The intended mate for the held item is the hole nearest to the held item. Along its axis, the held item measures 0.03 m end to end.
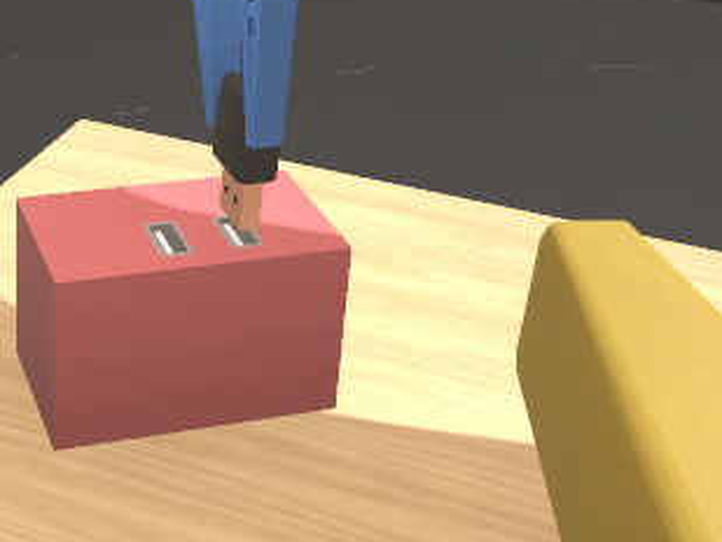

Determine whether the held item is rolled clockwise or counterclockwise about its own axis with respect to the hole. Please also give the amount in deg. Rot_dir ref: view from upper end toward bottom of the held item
counterclockwise, 2 degrees
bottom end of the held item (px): [238, 217]
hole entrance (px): [237, 230]
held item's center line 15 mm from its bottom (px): [244, 153]
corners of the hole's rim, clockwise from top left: [216, 218], [238, 216], [259, 243], [235, 246]
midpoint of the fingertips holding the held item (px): [242, 134]
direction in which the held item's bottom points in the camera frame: [-0.06, 0.92, 0.40]
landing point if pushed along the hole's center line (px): [237, 236]
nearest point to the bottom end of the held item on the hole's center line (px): [238, 212]
